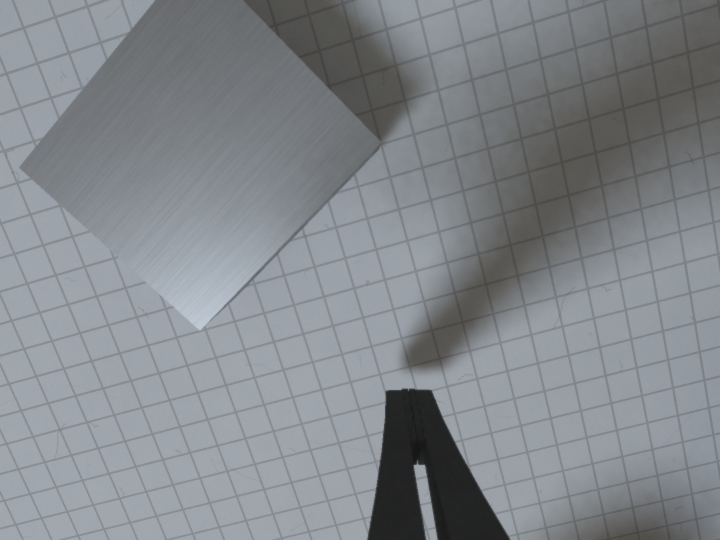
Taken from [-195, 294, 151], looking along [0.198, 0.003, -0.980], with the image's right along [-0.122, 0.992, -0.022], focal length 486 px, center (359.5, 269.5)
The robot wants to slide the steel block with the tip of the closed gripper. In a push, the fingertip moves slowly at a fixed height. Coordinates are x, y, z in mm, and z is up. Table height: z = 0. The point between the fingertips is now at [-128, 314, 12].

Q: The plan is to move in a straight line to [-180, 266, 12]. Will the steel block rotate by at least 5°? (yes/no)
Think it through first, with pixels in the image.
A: The push goes from [408, 397] to [269, 213].
In the image, it goes mostly up.
The center of mass is at [220, 157]. Projected to the push's height, it's at [225, 158].
The push's line passes through the center of mass.
Pushing up, through the center of mass, slides it with almost no turn.
Answer: no
